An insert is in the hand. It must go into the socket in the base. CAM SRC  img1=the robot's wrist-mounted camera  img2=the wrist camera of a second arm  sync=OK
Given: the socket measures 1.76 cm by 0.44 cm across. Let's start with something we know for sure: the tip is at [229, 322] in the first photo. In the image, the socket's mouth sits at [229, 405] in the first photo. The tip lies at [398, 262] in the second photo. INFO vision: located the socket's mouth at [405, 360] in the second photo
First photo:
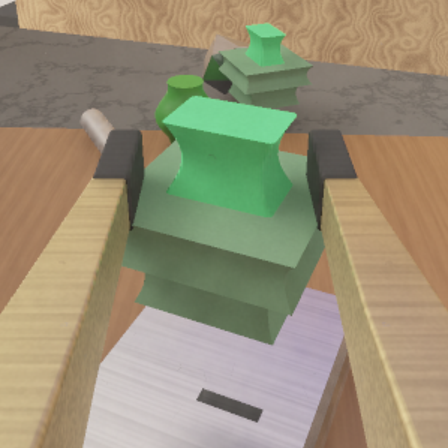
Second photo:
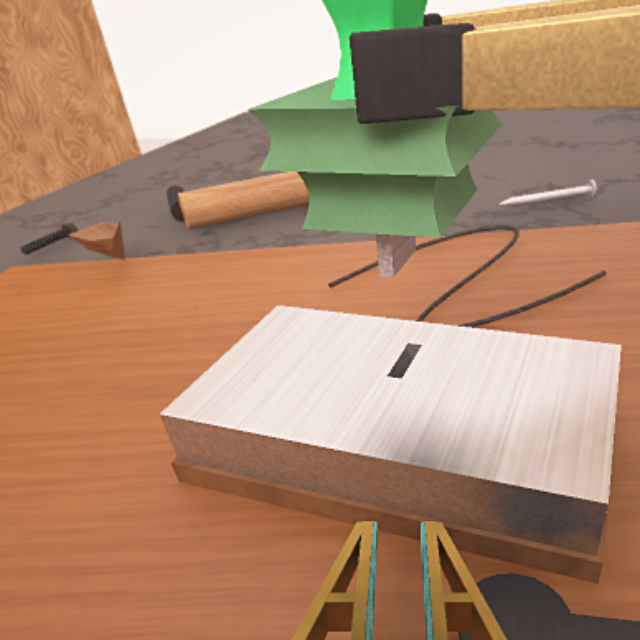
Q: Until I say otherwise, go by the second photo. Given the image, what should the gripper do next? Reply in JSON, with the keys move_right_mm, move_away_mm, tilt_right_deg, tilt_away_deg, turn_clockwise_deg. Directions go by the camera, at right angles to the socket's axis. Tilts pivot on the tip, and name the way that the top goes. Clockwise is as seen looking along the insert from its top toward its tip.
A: {"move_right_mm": -0.2, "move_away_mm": 0.0, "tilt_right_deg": 0, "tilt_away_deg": 0, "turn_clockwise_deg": 0}
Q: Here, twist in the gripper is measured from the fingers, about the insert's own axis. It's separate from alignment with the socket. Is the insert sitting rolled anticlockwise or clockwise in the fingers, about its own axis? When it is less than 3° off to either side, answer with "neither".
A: clockwise
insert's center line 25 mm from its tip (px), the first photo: [229, 238]
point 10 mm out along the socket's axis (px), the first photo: [229, 377]
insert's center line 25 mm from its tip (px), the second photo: [391, 156]
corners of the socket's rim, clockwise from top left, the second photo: [408, 343], [422, 344], [401, 378], [386, 376]
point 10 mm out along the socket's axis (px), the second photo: [402, 328]
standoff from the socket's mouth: 29 mm
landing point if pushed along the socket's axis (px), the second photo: [405, 360]
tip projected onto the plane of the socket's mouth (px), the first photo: [229, 405]
